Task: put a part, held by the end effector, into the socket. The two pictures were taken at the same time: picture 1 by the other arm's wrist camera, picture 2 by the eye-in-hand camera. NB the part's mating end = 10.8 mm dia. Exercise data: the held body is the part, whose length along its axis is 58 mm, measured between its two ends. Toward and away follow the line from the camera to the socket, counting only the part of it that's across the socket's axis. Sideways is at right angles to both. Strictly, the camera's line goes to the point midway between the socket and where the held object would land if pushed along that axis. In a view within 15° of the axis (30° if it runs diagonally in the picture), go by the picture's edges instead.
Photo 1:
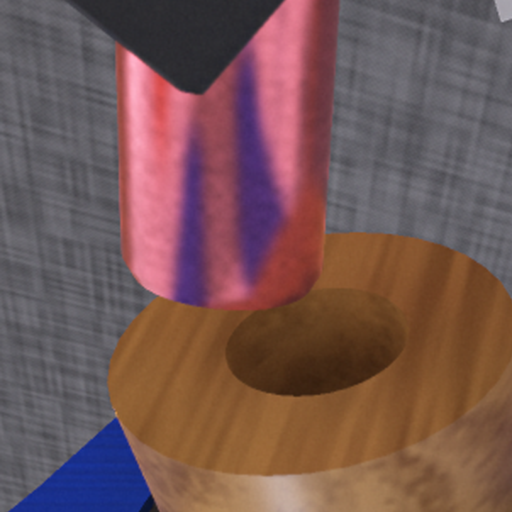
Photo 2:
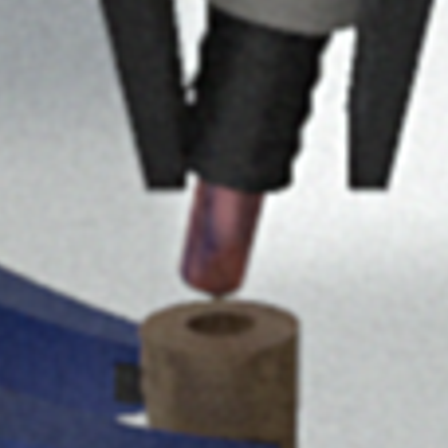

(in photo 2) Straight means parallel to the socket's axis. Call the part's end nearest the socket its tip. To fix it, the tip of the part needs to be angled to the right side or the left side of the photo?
It needs to be angled to the right side.
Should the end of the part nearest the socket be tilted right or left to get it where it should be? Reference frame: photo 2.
right
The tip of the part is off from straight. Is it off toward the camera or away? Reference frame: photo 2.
away
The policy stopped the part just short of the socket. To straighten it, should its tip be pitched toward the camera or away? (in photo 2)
Its tip should be pitched toward the camera.
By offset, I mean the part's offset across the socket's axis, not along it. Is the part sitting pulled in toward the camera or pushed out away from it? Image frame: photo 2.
Pushed out away from the camera, 3.9 mm.
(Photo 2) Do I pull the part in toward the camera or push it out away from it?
Pull it in toward the camera, 3.9 mm.
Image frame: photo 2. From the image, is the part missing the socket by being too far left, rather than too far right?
Yes
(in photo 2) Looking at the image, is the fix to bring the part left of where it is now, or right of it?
The fix is to bring it right.
